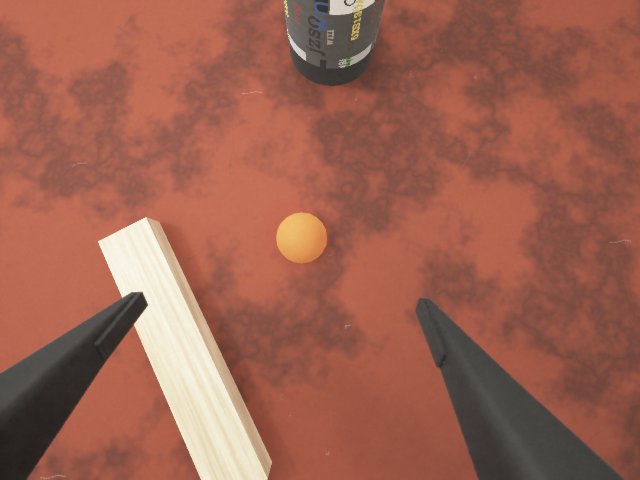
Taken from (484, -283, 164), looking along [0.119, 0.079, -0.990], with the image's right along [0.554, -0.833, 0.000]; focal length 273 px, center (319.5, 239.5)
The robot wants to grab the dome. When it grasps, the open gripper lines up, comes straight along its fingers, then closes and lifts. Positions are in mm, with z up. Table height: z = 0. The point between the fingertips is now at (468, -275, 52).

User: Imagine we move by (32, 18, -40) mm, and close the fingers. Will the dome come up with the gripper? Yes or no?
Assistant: No

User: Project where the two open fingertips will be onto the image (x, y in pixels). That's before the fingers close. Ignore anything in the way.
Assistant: (201, 227) and (393, 231)

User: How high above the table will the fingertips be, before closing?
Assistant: 11 mm
